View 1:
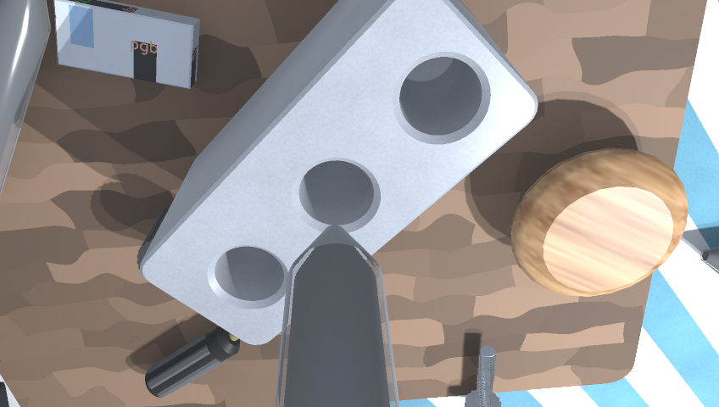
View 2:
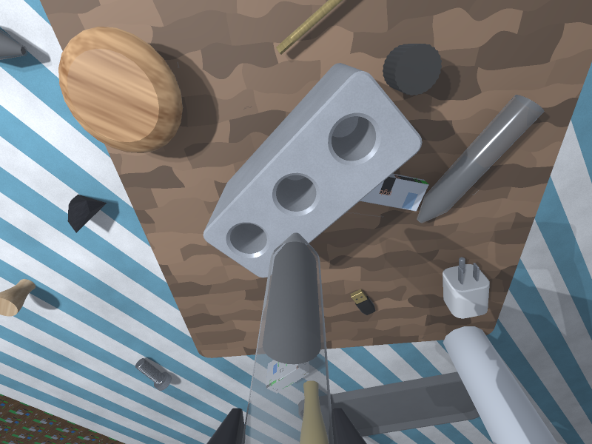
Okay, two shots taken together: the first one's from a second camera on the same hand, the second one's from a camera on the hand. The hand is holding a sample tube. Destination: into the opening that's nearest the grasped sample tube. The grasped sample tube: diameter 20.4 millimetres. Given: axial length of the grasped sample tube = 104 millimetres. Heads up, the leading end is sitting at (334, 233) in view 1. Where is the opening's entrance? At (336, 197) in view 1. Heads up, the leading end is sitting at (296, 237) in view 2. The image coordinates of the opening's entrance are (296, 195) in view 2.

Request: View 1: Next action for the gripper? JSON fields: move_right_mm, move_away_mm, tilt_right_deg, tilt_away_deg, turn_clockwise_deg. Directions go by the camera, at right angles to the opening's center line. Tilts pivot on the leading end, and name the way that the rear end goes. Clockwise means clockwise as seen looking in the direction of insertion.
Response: {"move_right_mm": 0.0, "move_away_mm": 7.2, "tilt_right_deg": -2, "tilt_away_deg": 0, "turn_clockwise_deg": 0}
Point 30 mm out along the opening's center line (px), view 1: (333, 259)
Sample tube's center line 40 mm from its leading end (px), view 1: (336, 360)
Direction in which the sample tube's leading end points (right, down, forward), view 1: [-0.04, -0.52, 0.85]
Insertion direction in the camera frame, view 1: [-0.01, -0.52, 0.86]
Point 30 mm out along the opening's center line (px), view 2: (297, 224)
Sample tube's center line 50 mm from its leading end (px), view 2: (292, 324)
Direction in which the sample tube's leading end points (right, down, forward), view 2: [0.02, -0.51, 0.86]
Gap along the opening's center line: 29.3 mm
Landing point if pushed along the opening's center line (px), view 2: (295, 207)
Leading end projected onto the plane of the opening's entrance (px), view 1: (337, 175)
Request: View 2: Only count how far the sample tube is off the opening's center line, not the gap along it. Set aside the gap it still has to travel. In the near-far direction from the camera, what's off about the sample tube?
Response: It's too far from the camera.
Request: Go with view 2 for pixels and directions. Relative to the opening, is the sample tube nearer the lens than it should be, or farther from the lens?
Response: Farther
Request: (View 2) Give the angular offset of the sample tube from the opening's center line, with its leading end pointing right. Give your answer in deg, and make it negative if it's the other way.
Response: 2
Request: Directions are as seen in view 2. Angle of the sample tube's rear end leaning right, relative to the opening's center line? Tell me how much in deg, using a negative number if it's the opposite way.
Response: -2
